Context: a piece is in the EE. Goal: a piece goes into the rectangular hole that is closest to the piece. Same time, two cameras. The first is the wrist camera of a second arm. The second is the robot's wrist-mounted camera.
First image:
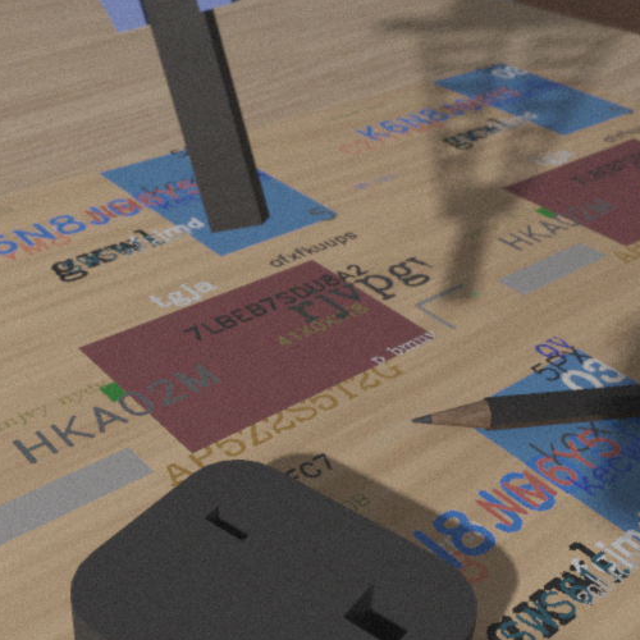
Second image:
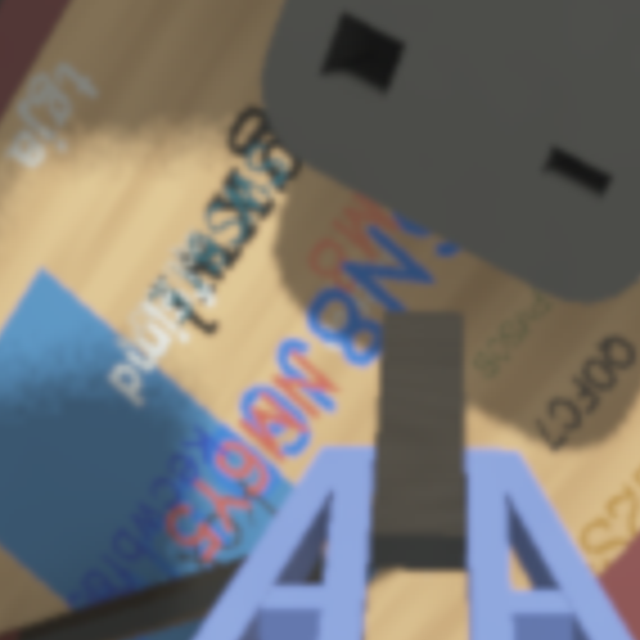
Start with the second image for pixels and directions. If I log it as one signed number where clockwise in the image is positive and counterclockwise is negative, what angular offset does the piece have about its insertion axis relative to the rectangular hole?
-20°
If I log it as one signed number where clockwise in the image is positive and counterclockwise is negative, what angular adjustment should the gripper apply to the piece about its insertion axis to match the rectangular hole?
20°
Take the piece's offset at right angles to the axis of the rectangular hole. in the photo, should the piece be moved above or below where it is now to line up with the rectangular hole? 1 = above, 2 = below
1
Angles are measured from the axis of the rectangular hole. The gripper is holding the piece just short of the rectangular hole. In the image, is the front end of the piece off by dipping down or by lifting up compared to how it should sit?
up
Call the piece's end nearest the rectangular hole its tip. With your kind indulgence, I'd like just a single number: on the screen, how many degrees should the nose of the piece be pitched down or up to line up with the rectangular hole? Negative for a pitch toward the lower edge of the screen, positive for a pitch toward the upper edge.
-8°
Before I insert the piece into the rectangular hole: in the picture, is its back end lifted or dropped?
Dropped
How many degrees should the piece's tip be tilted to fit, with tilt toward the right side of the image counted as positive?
19°
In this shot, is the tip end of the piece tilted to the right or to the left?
It's tilted to the left.
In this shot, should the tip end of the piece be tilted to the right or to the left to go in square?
It should be tilted to the right.
